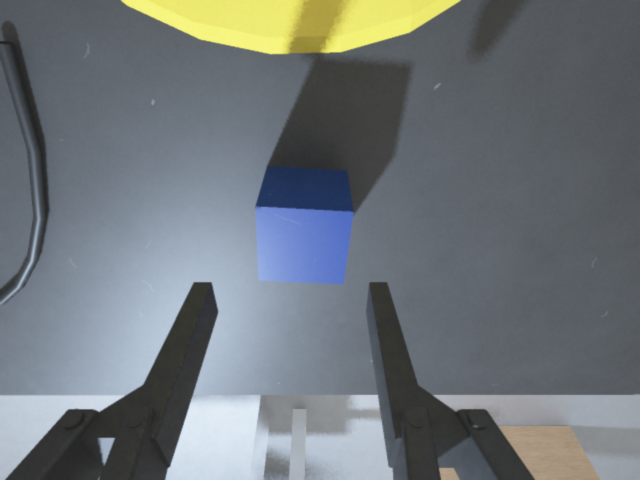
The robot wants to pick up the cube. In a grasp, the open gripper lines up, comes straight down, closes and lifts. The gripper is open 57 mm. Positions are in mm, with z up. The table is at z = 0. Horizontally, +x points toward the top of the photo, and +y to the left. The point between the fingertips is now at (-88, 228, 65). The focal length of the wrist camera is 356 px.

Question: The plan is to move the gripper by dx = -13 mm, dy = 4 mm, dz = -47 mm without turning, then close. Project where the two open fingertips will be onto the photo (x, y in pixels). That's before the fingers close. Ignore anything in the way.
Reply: (233, 249) and (347, 249)

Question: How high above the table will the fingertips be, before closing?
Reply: 18 mm

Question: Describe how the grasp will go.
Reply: It's held firmly, and lifts cleanly.

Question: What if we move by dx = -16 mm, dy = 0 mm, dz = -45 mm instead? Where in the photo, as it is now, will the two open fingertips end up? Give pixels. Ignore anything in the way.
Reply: (241, 258) and (355, 258)

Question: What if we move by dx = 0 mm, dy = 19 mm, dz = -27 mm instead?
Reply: (186, 253) and (317, 253)

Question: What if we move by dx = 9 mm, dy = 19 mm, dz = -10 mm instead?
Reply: (168, 263) and (317, 263)

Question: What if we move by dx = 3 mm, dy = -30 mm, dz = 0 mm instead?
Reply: (294, 291) and (448, 291)

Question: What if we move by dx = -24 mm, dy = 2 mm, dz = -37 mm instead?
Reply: (237, 280) and (352, 280)

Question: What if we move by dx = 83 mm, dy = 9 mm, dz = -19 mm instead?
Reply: (149, 38) and (351, 39)

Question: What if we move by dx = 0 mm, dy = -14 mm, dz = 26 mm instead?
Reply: (240, 357) and (421, 357)

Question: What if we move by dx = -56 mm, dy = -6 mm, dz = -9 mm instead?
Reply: (252, 368) and (369, 368)
